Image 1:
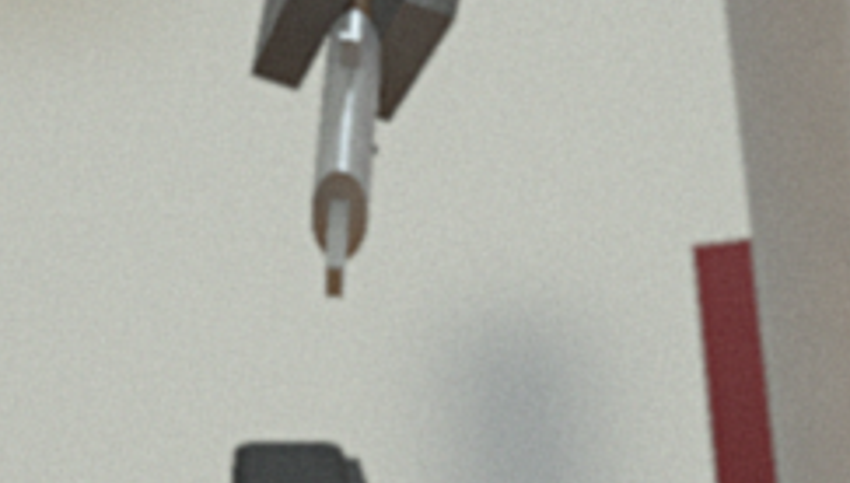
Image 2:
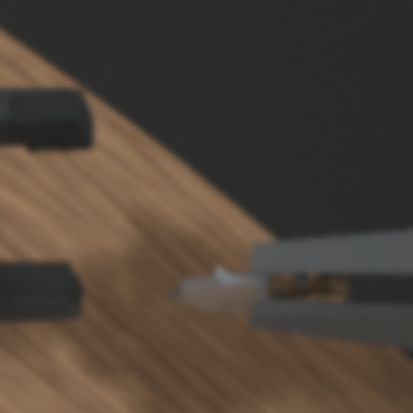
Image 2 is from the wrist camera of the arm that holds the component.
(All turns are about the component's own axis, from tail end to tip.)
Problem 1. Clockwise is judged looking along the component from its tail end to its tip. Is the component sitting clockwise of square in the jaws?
Yes
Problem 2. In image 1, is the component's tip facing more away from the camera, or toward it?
Toward
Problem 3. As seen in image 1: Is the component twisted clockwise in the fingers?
No
